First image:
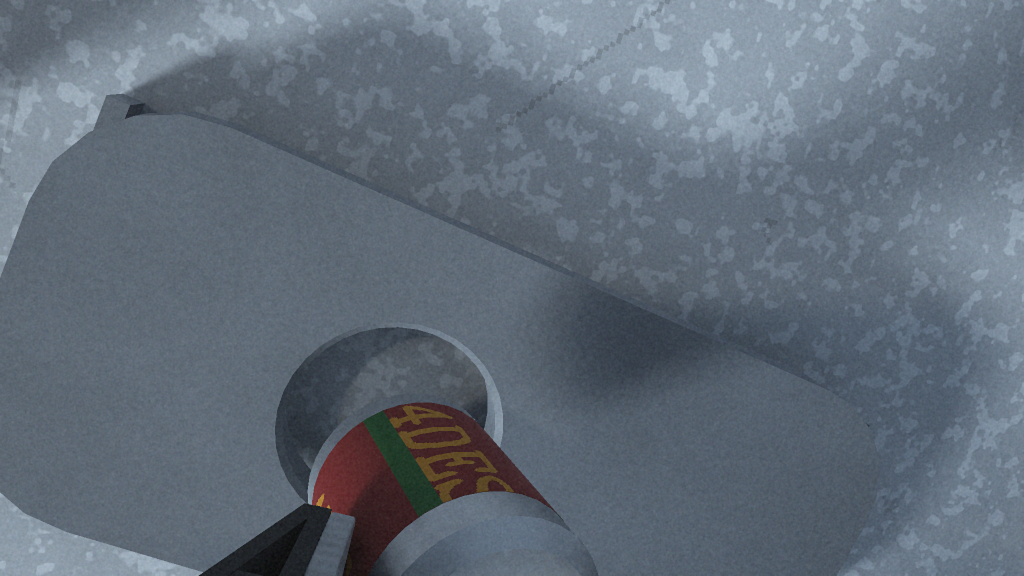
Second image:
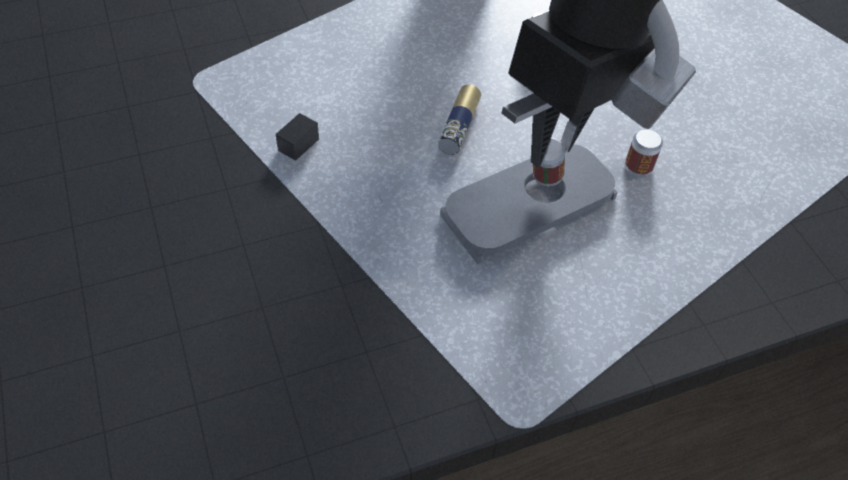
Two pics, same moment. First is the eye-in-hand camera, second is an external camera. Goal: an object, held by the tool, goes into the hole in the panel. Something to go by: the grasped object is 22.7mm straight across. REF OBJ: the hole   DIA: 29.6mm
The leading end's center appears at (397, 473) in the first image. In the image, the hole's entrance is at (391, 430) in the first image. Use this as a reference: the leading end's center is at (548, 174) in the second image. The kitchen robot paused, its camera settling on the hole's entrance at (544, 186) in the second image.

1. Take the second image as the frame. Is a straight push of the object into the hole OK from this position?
Not yet. Tilt the object's rear end 6° to the right and 11° further from the camera, pivoting on its leading end. Then slide it straight in.
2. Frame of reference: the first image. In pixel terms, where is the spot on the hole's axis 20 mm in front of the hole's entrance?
(399, 499)
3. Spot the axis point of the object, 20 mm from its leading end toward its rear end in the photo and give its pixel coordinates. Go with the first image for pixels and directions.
(451, 563)
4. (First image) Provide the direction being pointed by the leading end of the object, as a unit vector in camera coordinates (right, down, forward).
[-0.39, -0.27, 0.88]
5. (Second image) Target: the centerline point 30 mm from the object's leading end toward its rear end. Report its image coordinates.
(548, 151)
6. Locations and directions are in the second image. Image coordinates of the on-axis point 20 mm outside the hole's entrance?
(549, 168)
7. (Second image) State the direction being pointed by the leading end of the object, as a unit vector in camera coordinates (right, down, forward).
[0.12, 0.46, 0.88]
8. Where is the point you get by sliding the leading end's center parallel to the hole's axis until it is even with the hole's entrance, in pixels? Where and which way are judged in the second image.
(545, 187)
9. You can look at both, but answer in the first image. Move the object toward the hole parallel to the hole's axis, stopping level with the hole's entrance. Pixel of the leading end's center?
(392, 426)
